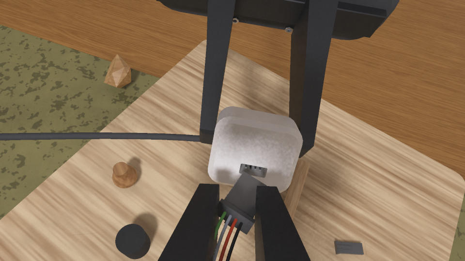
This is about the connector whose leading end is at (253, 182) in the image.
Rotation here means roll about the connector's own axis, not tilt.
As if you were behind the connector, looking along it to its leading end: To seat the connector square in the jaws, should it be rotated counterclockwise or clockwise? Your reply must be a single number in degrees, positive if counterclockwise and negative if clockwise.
+26
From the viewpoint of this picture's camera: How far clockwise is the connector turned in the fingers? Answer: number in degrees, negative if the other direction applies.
+26
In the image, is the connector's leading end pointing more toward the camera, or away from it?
away
